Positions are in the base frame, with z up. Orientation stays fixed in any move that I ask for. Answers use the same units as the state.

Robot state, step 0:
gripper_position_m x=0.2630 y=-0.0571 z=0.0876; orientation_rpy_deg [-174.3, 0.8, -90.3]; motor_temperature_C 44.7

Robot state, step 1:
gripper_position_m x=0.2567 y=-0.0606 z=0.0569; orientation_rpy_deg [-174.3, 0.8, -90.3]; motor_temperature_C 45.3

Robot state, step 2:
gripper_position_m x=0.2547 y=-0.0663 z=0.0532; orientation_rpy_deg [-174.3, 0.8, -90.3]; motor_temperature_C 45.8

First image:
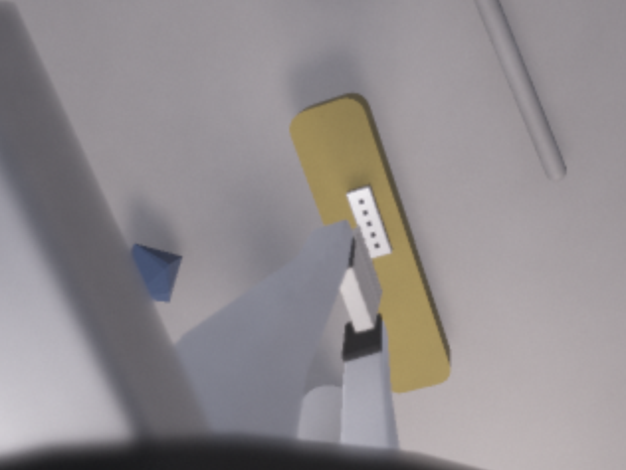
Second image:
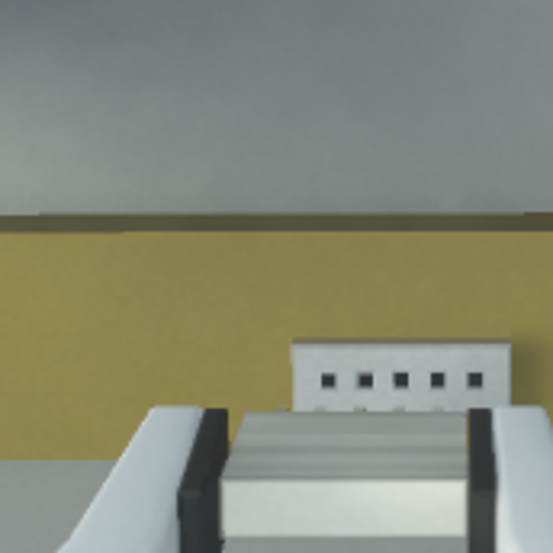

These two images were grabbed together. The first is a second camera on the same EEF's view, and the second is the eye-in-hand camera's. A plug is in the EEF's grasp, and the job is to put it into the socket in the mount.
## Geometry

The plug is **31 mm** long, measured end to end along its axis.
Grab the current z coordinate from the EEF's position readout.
0.0532
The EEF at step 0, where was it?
x=0.2630 y=-0.0571 z=0.0876
